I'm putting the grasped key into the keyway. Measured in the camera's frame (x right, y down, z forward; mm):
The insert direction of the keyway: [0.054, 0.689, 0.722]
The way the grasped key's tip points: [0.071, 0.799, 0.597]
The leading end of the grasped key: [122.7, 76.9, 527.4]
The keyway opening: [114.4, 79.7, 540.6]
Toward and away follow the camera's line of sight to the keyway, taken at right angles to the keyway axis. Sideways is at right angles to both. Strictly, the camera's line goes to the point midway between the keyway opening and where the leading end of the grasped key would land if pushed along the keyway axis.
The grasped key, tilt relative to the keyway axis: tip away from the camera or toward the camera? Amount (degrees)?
Toward, 9°
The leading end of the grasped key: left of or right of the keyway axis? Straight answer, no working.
Right
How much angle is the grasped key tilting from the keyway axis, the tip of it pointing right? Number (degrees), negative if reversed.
4
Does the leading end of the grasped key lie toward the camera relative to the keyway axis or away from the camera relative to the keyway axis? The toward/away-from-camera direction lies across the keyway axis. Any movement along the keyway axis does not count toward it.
Toward
